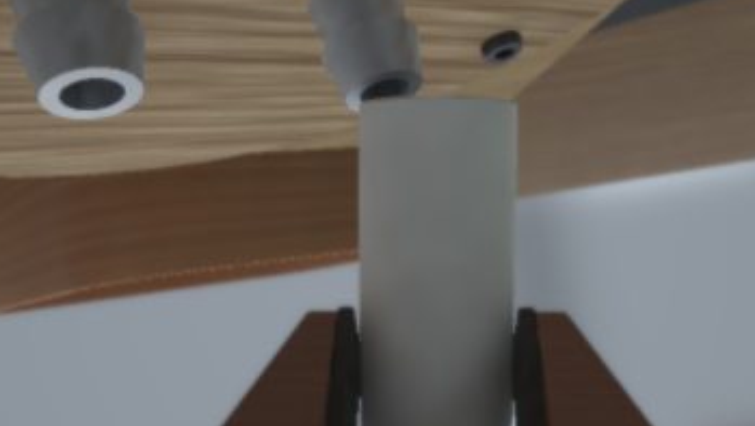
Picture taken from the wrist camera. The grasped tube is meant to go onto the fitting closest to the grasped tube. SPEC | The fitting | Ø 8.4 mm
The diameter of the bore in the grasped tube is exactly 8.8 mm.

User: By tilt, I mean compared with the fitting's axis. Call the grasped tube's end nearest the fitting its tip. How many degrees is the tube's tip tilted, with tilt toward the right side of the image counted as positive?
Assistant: 18°
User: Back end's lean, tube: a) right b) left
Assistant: b
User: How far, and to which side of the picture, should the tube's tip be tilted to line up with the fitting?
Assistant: 18° to the left
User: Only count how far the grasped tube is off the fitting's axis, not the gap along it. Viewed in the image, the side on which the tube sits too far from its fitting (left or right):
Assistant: Right
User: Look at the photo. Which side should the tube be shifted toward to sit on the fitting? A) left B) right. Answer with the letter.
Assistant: A
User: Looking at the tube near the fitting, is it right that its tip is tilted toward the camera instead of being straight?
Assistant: Yes
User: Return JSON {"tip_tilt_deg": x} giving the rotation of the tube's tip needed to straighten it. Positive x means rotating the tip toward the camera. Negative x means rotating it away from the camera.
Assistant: {"tip_tilt_deg": -18}
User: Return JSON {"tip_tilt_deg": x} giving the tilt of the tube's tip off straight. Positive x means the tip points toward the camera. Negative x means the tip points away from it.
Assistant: {"tip_tilt_deg": 18}
